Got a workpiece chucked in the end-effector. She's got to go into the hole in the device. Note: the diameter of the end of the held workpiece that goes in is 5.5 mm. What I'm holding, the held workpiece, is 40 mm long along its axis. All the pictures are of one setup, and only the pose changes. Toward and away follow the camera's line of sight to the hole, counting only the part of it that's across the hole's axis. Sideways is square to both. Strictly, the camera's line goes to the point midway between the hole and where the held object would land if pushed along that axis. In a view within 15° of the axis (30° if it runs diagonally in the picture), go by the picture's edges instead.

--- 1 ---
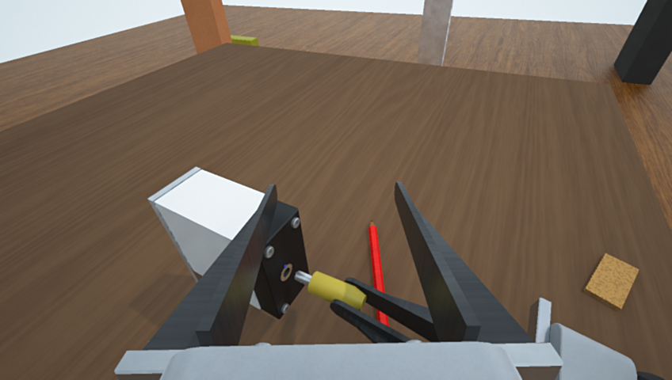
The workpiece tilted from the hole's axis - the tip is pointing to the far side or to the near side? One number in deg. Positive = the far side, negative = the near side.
-1.9
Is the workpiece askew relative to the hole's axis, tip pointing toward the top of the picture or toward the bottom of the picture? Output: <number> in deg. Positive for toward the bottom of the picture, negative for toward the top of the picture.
3.1
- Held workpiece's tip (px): [296, 274]
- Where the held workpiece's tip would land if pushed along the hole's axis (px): [287, 270]

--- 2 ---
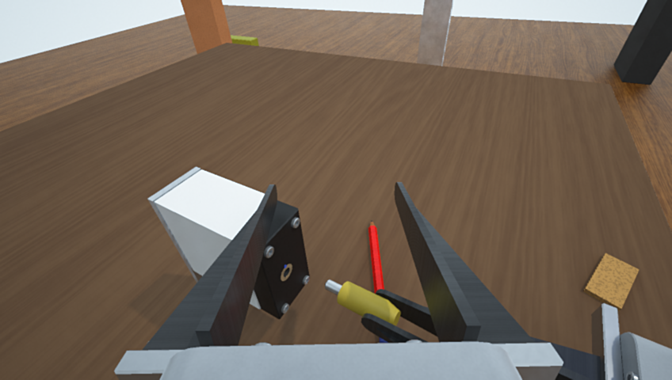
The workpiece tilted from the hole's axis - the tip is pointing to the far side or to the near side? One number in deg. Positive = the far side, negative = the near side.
8.1
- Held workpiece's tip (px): [326, 284]
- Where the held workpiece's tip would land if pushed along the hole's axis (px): [288, 265]

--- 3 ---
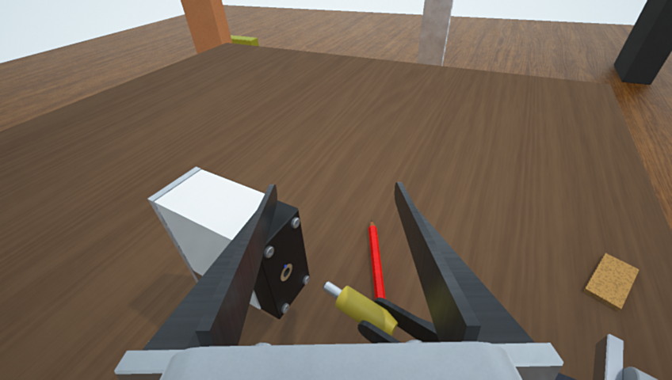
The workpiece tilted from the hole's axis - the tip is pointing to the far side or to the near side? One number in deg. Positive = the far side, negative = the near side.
0.7
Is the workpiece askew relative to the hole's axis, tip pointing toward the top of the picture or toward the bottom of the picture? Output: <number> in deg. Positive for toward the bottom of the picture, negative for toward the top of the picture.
-6.5
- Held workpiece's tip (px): [325, 285]
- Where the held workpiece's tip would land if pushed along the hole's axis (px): [286, 266]

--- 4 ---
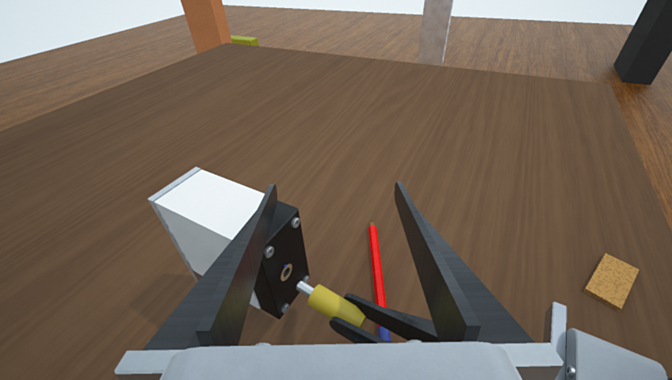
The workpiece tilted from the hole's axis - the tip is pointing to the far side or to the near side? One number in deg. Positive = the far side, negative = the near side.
-2.1
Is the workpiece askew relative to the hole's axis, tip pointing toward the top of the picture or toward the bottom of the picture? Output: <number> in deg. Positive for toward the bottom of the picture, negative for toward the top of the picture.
-4.1
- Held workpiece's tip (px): [298, 284]
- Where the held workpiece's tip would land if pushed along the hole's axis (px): [284, 277]

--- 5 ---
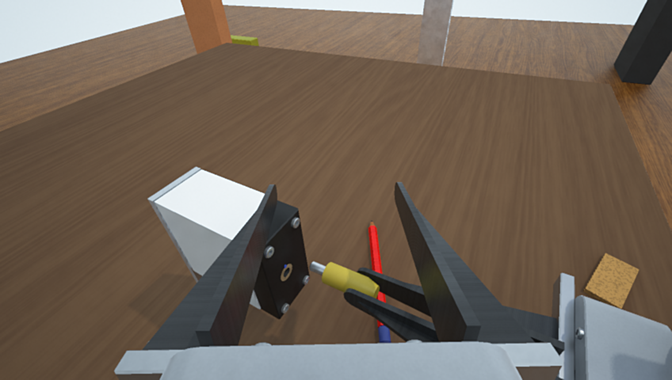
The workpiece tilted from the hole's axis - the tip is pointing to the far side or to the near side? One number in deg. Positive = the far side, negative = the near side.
2.8
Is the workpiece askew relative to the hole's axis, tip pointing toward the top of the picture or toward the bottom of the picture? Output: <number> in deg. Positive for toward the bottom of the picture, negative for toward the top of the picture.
1.6
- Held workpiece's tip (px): [311, 265]
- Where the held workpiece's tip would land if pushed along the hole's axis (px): [296, 258]

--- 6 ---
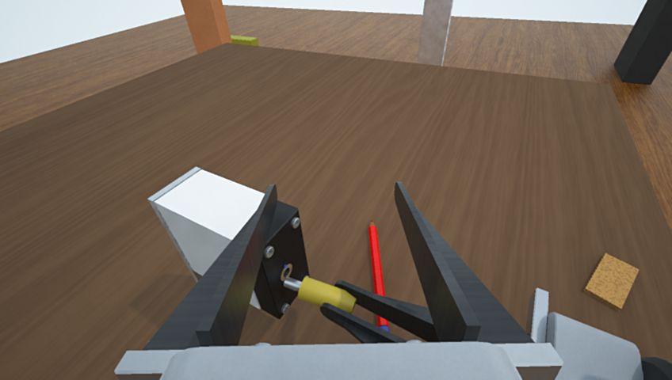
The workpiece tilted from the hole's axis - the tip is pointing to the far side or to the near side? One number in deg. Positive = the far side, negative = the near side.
-8.1
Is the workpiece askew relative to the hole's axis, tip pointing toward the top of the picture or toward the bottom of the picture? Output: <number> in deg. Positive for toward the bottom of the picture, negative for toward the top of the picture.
6.7
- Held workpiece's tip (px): [284, 281]
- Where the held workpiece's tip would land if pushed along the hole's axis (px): [281, 279]

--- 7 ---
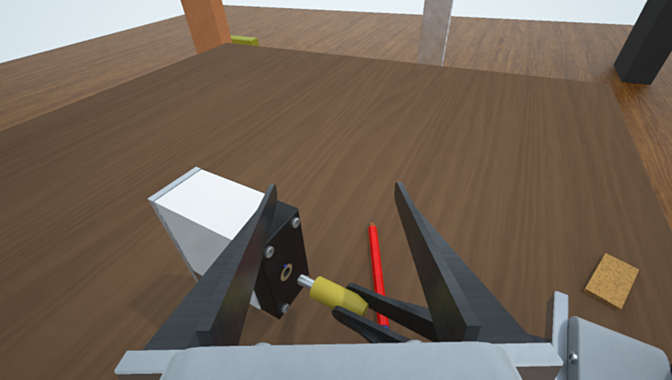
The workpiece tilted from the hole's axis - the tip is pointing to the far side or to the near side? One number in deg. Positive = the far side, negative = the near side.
0.0
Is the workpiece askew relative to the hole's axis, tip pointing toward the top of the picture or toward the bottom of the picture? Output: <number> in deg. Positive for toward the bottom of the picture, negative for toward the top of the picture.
0.0
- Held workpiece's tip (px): [299, 278]
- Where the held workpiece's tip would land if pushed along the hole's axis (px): [286, 272]

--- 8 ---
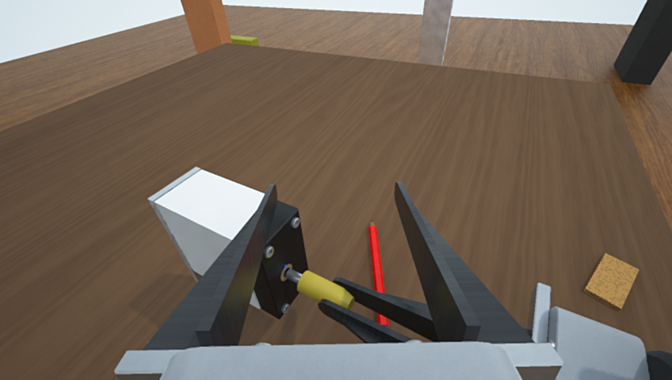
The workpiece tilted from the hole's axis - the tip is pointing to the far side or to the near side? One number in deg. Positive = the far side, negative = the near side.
0.2
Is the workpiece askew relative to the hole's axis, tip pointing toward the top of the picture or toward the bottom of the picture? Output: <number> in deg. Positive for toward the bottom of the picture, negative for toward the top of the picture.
-0.4
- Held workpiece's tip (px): [287, 272]
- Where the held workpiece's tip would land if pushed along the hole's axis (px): [286, 272]
